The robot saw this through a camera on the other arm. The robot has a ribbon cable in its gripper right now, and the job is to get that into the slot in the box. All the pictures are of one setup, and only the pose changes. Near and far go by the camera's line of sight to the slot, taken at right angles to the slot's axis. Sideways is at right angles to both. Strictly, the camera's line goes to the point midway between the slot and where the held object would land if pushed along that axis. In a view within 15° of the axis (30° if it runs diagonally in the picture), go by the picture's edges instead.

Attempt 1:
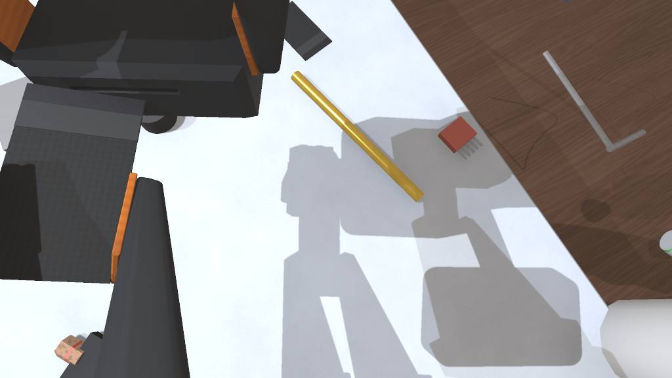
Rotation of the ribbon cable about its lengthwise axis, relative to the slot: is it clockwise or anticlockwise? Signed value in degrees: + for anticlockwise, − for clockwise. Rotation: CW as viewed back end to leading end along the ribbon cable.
-16

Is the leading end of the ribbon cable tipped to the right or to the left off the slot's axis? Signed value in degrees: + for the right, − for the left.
-4

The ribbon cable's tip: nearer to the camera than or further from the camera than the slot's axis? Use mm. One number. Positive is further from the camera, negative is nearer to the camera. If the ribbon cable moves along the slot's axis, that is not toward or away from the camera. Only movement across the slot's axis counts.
+4.9

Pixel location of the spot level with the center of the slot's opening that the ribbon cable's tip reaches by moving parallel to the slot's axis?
(89, 90)

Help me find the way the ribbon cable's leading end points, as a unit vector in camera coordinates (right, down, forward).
[0.01, -0.94, 0.33]

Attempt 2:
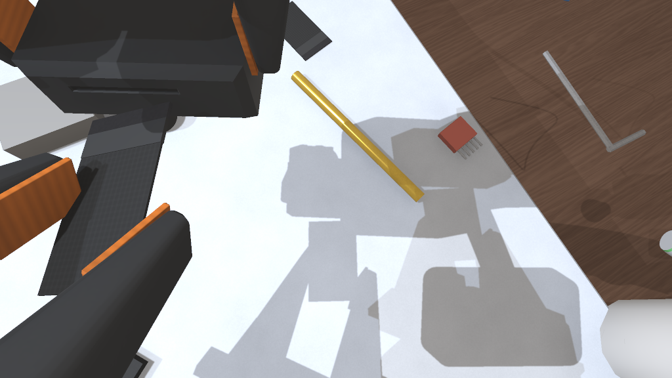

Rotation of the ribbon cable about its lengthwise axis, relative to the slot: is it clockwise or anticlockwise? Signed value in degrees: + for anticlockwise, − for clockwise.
+21

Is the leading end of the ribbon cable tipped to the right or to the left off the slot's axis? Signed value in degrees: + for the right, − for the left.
0

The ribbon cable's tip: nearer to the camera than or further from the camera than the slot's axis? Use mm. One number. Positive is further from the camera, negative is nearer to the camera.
+4.1

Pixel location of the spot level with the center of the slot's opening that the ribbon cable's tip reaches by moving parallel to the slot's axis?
(133, 103)

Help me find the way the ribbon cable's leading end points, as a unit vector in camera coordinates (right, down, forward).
[0.03, -0.91, 0.41]
